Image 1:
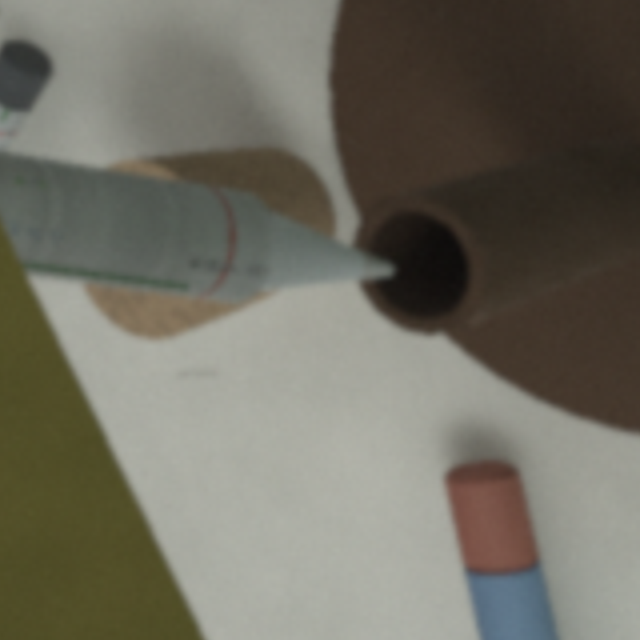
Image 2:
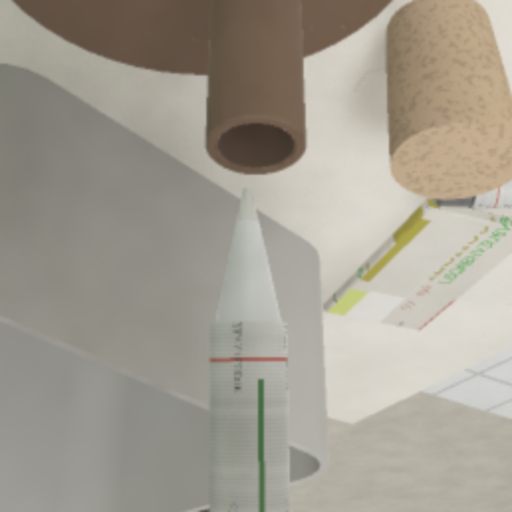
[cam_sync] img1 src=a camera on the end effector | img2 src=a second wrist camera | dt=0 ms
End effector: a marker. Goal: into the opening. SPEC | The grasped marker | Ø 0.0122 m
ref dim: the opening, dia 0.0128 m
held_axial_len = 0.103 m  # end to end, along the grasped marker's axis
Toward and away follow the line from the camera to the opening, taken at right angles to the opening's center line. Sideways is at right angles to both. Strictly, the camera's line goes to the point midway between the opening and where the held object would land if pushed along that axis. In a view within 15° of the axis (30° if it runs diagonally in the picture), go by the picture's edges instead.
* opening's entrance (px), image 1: (415, 264)
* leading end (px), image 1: (389, 269)
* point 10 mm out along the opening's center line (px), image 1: (373, 279)
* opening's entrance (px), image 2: (255, 147)
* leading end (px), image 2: (247, 188)
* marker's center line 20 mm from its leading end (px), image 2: (248, 313)
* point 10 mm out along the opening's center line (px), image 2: (256, 197)
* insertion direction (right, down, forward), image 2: [0.00, -0.79, 0.61]
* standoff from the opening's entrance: 0.008 m
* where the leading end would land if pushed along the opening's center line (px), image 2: (247, 146)
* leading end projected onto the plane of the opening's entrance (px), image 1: (424, 258)

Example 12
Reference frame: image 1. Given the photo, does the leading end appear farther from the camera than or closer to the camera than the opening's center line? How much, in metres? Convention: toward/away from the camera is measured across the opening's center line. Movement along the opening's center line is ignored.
0.001 m closer

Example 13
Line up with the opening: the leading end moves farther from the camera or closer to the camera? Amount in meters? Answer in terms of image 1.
0.001 m farther

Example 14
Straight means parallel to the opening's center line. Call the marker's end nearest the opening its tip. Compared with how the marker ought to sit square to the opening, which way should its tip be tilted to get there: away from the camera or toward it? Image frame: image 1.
Away from the camera

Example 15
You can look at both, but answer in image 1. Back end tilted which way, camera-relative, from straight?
Away from the camera.

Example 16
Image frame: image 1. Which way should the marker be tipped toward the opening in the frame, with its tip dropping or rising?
rising

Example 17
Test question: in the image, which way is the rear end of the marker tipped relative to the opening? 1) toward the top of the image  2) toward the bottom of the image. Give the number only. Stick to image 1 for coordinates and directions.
1
